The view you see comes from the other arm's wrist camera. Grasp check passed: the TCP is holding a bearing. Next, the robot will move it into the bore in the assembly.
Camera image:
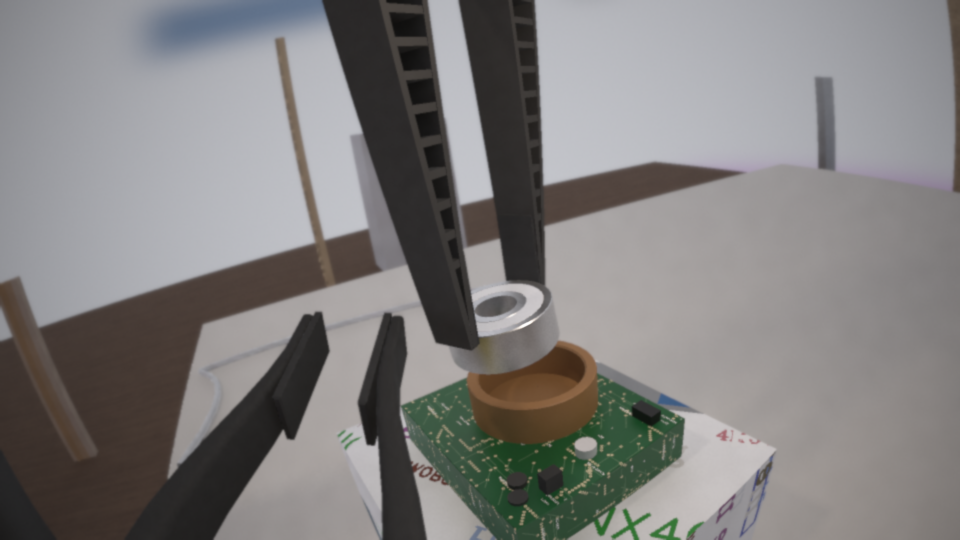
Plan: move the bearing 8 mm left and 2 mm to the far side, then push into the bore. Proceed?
No. That move goes the wrong way. Swing the bearing's top 6 deg right and 3 deg to the far side, pivoting on its bottom. Move the bearing 8 mm right and 2 mm to the far side. Then slide it straight in.
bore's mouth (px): (531, 370)
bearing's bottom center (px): (505, 341)
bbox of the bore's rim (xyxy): [478, 344, 584, 401]
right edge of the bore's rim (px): (584, 362)
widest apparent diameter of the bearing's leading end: 110 px
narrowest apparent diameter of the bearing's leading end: 56 px
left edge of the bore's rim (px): (478, 377)
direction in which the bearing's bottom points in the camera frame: [0.25, 0.90, 0.37]
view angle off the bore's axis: 58 deg
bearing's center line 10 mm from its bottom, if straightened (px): (501, 316)
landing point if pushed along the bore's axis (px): (510, 376)
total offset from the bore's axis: 8 mm
